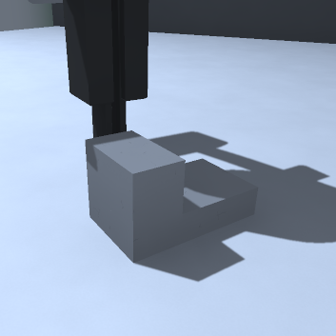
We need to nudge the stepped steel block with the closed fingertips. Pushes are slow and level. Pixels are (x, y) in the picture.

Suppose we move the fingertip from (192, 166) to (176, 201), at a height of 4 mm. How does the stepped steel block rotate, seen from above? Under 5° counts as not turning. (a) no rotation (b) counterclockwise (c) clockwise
c
